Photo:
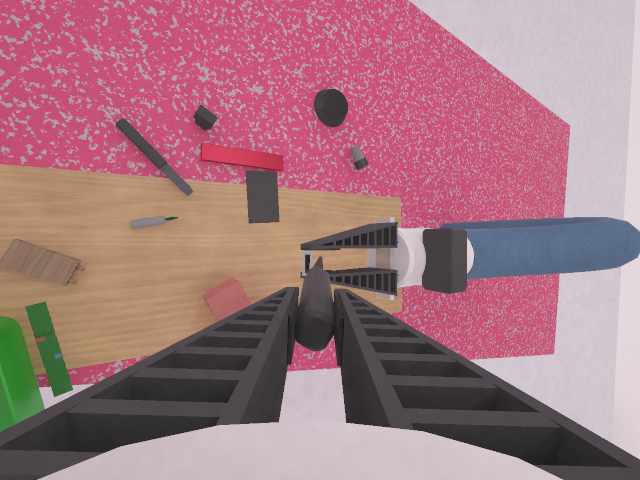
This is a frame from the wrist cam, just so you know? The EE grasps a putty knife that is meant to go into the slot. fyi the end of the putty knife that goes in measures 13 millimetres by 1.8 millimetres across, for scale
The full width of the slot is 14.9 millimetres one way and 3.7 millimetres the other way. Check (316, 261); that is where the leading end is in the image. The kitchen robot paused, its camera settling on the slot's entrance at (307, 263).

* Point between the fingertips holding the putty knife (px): (315, 306)
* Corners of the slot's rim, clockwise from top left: (305, 254), (309, 254), (309, 273), (304, 273)
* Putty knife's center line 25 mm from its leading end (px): (316, 269)
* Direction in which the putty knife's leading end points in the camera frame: [-0.01, -0.13, 0.99]
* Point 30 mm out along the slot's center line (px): (306, 267)
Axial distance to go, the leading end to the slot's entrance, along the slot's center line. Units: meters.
Can't tell exactly when looking along the axis: about 0.0000 to 0.0120 m. A look from the side would settle it.
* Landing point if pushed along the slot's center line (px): (316, 261)
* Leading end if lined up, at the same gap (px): (307, 264)
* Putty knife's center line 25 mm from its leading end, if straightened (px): (317, 264)
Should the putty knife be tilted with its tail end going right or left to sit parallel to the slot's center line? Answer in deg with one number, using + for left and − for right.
-1
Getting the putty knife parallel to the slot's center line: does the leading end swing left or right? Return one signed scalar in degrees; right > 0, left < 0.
-1
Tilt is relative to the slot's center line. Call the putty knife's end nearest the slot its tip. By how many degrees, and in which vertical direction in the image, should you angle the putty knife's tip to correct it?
7° down
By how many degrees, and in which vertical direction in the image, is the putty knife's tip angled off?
7° up
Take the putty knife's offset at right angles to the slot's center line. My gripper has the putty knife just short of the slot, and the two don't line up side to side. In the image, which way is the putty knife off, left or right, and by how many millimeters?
Right, 7.3 mm
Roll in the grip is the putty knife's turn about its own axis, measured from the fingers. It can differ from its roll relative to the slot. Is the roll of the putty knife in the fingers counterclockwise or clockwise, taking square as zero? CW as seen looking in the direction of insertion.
Clockwise
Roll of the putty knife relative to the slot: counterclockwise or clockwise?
Clockwise
